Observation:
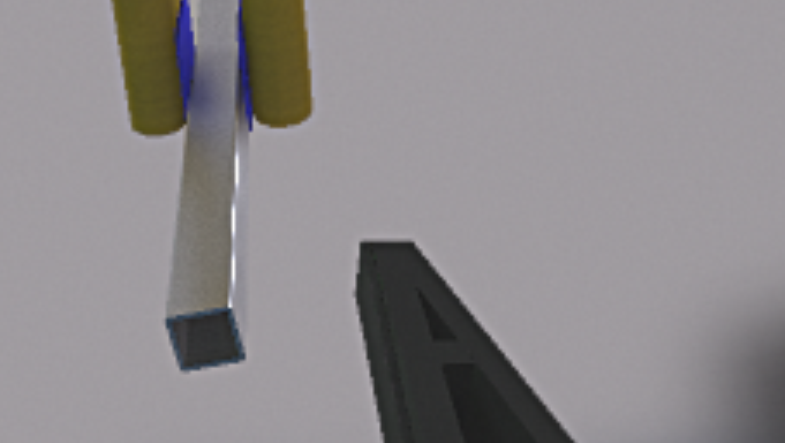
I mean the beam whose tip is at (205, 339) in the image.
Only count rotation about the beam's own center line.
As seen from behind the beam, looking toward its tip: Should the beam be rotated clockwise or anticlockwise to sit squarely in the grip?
Anticlockwise
